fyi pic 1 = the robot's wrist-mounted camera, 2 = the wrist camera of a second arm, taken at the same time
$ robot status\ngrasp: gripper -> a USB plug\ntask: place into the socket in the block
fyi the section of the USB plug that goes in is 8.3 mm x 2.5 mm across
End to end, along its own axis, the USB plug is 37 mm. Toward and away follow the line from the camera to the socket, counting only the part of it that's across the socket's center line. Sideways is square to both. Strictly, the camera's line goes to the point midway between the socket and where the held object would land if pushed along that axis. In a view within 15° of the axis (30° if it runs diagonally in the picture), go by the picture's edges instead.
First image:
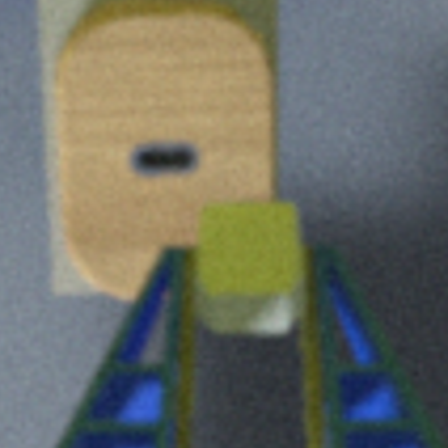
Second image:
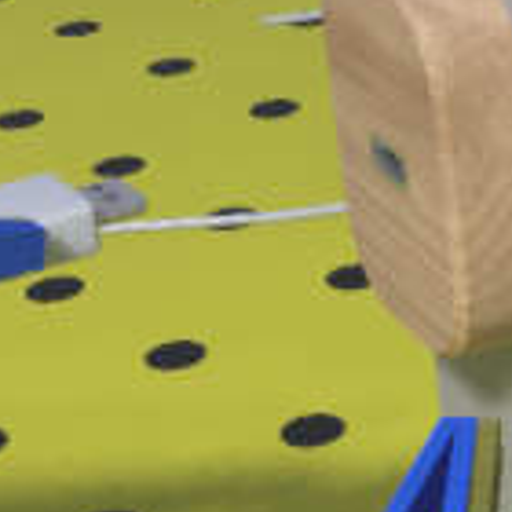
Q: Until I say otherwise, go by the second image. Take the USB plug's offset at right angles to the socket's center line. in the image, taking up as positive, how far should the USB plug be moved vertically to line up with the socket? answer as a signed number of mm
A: -3.7 mm

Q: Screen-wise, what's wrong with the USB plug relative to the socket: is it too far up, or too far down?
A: It's too far up on the screen.

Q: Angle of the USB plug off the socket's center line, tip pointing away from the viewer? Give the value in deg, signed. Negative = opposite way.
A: 7.8

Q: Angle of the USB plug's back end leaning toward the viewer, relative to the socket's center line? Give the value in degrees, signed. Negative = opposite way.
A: 7.8

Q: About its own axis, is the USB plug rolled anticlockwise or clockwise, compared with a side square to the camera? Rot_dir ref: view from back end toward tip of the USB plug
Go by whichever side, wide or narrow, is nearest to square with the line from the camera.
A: Clockwise

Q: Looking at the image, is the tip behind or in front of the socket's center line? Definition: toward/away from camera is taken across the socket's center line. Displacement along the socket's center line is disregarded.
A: Behind

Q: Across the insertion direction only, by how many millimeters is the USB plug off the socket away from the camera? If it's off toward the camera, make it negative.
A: +8.5 mm
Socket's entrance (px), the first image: (165, 159)
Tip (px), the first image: (249, 208)
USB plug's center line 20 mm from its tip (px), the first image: (249, 259)
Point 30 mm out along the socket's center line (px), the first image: (183, 216)
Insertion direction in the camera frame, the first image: [-0.14, -0.31, 0.94]
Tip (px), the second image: (132, 194)
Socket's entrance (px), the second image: (389, 162)
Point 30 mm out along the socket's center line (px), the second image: (140, 227)
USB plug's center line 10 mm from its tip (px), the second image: (50, 218)
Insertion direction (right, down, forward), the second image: [0.87, -0.28, 0.41]
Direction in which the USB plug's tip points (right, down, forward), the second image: [0.79, -0.32, 0.52]
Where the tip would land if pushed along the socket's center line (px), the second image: (357, 137)
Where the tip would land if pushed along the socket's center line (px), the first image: (224, 156)
